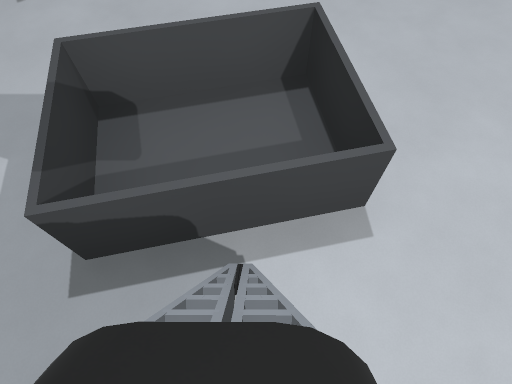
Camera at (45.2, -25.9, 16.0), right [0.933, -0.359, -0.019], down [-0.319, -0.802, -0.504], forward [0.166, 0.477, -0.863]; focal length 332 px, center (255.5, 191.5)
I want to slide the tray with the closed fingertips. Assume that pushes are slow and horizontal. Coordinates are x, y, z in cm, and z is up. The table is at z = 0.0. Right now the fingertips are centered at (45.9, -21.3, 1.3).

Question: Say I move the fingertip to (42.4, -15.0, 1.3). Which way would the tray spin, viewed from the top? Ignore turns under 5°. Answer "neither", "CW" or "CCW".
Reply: CW
